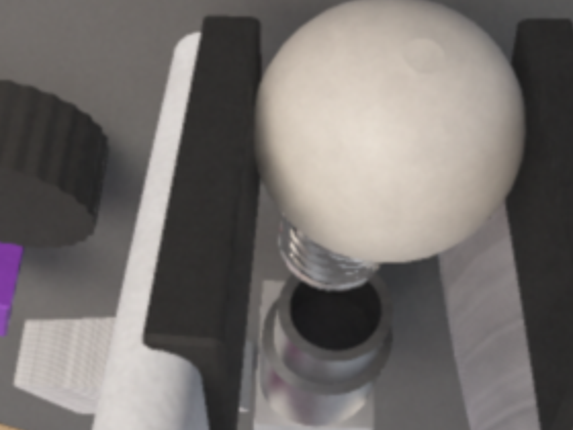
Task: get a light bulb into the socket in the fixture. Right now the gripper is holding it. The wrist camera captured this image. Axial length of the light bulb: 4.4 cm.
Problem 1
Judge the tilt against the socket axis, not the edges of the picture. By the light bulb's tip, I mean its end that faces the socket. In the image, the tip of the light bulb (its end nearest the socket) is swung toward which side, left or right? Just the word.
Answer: left
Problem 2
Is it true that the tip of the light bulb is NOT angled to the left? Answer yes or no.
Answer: no
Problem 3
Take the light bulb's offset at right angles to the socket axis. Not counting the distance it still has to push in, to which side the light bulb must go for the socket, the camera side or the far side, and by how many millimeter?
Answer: To the far side, 3.2 mm.
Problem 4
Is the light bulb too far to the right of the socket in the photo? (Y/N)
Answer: N
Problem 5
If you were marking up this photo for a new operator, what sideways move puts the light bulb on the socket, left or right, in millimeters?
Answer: Right, 2.9 mm
